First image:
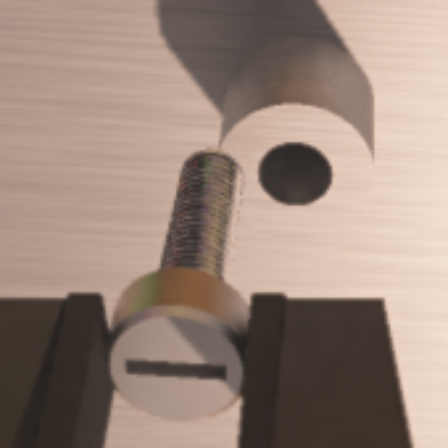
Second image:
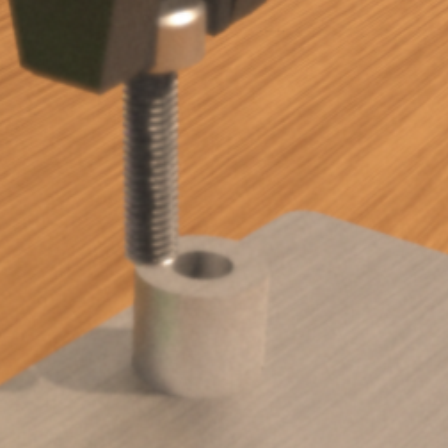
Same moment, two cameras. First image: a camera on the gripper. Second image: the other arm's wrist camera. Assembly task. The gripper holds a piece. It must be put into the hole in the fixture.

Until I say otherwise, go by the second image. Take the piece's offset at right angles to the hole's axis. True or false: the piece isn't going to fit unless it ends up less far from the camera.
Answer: False

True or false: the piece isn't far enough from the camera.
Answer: True

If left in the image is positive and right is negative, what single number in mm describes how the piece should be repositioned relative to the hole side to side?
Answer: -5 mm

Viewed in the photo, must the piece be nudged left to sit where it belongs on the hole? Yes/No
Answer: No

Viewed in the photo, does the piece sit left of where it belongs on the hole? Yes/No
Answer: Yes

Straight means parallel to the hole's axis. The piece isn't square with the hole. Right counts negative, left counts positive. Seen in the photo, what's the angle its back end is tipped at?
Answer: 2.2°

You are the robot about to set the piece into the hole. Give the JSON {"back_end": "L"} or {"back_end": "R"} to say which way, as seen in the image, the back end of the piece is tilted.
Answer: {"back_end": "L"}
